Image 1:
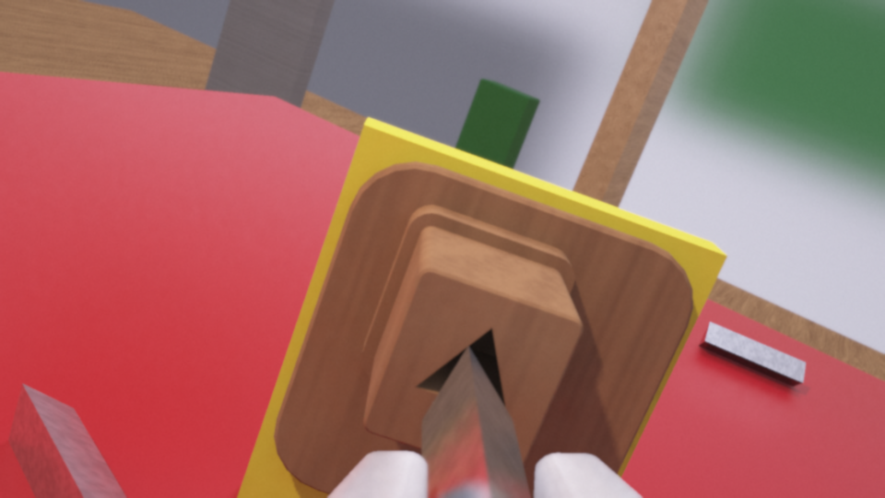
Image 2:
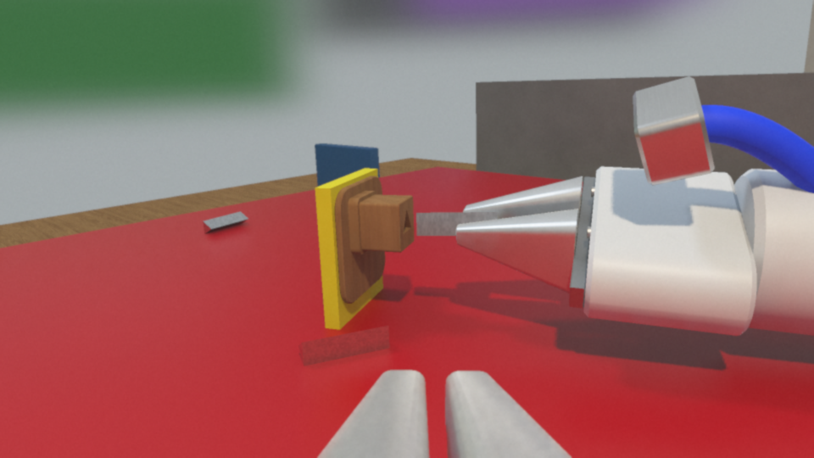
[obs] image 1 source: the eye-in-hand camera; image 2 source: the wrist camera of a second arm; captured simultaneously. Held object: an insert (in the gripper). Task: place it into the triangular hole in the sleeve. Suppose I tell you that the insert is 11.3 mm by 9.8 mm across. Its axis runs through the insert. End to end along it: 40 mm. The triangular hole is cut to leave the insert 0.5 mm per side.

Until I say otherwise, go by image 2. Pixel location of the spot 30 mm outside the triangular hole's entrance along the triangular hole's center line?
[465, 226]
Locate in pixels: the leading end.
[418, 223]
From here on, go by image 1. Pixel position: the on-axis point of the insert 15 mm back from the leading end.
[474, 452]
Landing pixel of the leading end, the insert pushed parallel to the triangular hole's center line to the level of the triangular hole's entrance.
[466, 373]
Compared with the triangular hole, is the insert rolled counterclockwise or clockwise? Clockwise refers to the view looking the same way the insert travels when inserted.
counterclockwise
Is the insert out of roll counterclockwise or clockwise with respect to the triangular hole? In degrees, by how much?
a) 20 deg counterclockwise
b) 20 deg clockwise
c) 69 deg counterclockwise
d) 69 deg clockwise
a
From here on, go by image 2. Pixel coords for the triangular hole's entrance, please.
[407, 223]
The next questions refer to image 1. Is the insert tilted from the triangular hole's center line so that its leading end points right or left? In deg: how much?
1 deg left
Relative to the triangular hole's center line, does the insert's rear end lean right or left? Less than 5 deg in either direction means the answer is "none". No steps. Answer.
none
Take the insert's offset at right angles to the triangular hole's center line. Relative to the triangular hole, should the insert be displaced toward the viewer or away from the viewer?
Away from the viewer
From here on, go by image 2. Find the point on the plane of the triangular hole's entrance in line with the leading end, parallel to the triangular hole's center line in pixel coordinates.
[406, 223]
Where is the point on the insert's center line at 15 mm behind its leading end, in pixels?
[447, 223]
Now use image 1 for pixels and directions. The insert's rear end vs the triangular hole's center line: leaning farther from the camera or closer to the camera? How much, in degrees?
3 deg closer
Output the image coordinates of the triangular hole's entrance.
[471, 377]
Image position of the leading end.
[467, 395]
